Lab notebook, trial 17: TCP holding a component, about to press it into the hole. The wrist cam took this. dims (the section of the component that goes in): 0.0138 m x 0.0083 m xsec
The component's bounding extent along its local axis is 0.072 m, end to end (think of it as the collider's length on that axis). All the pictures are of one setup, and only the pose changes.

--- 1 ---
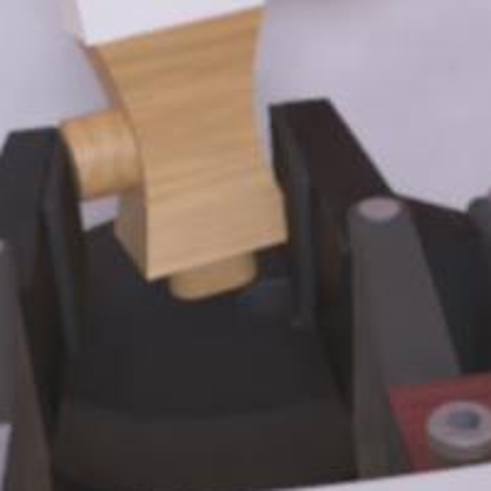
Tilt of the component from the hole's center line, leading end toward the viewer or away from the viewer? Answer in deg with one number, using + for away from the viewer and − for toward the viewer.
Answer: -6
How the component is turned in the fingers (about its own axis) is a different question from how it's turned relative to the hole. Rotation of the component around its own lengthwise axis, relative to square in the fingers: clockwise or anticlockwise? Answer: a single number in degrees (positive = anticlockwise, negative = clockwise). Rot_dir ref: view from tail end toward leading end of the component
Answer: 13
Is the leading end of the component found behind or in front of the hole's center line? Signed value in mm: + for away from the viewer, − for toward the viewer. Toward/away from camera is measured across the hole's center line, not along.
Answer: -2
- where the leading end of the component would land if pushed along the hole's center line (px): (216, 307)
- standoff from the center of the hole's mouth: 5 mm

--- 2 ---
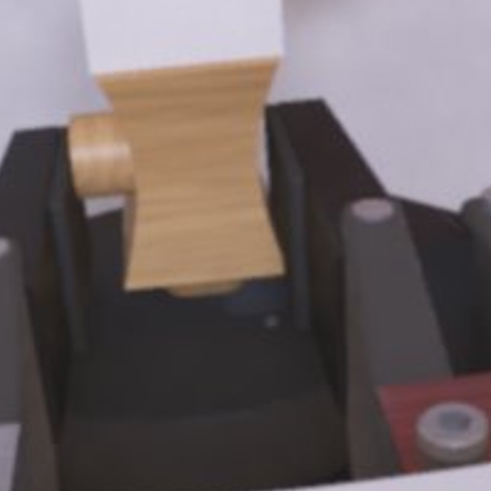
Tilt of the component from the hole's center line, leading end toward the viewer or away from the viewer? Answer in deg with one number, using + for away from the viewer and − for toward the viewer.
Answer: 8
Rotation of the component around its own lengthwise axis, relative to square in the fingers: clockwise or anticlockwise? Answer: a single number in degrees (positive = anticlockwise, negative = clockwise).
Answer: 0
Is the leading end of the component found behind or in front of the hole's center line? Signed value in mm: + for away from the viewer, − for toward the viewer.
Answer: 5
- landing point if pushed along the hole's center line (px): (204, 284)
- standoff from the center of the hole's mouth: 1 mm

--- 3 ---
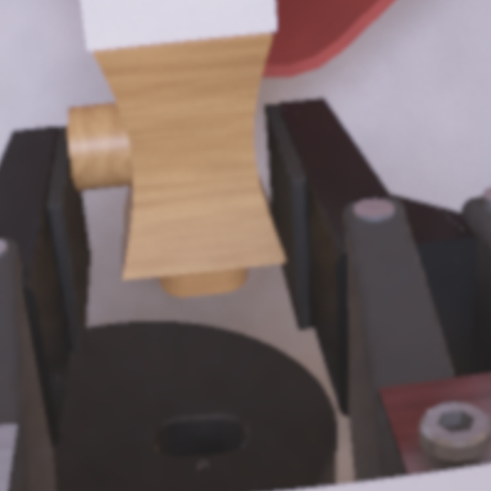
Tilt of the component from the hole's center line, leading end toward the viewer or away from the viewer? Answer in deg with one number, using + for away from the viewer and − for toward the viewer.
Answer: 0
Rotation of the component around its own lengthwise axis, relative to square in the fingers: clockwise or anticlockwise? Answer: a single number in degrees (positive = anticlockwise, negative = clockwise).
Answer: 0
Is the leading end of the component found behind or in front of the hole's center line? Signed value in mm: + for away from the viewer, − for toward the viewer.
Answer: -1
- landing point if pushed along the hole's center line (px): (211, 436)
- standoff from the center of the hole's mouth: 30 mm

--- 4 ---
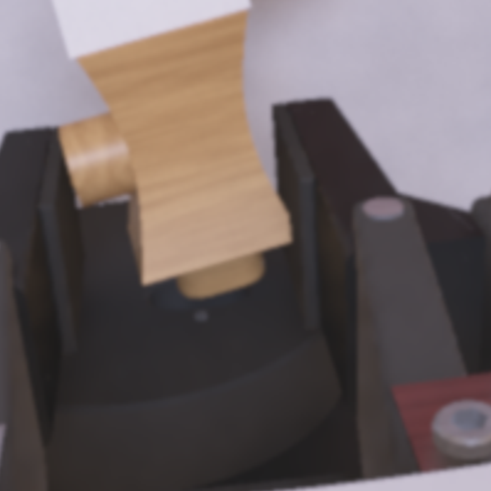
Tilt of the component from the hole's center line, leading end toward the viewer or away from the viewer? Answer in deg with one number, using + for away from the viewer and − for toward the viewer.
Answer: -2
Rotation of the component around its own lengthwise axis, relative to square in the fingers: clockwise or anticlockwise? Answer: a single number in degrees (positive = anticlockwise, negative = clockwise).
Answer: 6
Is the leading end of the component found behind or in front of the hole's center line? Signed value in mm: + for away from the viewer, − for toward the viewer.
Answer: -2
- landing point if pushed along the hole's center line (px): (223, 293)
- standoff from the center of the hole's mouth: 2 mm

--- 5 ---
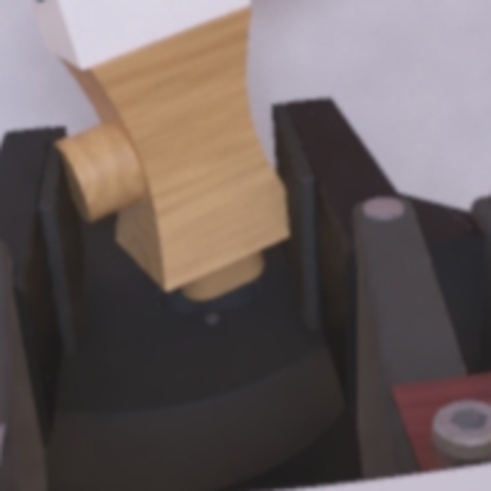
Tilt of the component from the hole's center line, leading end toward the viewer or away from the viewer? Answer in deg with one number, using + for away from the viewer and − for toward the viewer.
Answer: -1
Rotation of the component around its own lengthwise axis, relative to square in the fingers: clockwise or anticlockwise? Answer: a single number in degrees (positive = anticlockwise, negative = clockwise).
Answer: 19
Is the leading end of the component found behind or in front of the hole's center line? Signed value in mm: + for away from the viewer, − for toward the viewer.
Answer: 0
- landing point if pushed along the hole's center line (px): (224, 290)
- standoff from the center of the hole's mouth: 2 mm

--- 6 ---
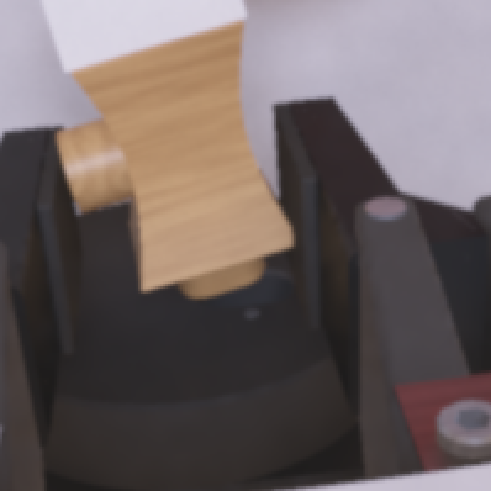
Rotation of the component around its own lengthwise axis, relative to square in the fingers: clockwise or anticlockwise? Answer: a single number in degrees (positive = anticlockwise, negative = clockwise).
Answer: 4
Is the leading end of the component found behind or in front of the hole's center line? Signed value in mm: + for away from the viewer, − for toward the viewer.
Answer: -6
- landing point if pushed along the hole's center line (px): (225, 308)
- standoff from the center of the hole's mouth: 5 mm

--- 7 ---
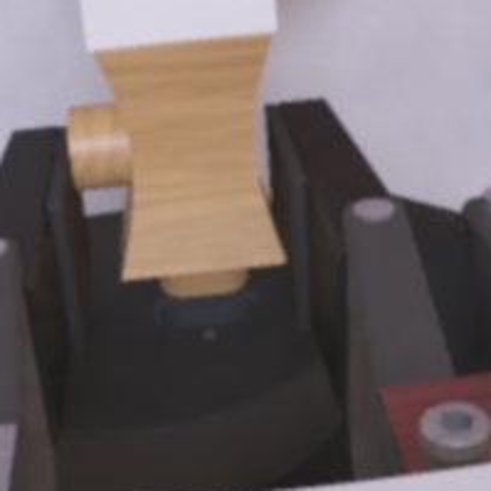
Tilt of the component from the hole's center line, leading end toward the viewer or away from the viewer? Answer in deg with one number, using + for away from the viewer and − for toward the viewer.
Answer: 0
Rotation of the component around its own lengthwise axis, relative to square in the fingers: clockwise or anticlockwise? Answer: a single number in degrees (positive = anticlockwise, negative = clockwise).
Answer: 0
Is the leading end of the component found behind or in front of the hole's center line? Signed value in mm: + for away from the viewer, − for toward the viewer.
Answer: 0
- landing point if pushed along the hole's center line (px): (206, 306)
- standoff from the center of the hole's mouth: 4 mm

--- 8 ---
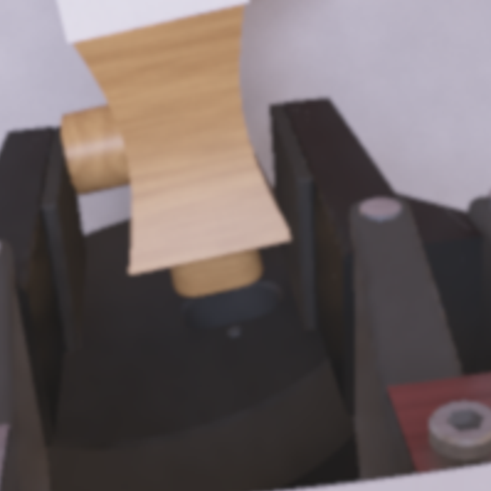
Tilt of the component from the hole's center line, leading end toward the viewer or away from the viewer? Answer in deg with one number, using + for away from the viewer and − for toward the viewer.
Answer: -9
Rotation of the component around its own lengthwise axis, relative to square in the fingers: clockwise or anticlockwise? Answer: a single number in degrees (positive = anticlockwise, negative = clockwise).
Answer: -1
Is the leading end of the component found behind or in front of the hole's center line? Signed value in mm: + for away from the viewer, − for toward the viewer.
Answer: -3
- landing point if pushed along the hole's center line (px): (227, 314)
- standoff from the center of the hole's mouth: 6 mm
